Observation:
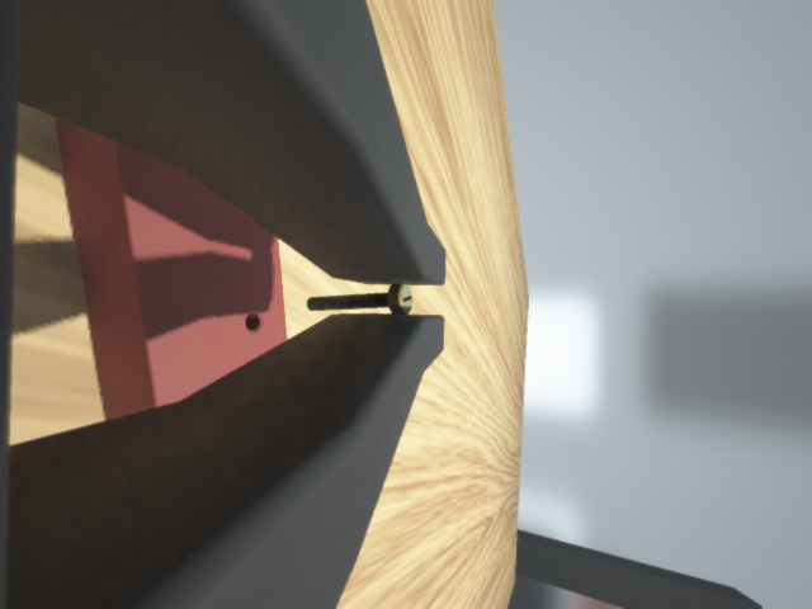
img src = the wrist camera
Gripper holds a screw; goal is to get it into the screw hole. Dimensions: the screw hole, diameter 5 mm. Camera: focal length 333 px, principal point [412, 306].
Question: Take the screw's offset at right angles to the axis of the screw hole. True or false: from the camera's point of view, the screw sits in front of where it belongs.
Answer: False
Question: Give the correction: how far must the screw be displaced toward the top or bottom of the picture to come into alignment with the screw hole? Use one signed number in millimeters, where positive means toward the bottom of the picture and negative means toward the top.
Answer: +6 mm
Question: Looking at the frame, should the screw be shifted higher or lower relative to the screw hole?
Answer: Lower
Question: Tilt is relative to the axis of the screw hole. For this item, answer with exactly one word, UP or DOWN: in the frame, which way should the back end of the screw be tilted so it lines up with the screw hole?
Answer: DOWN
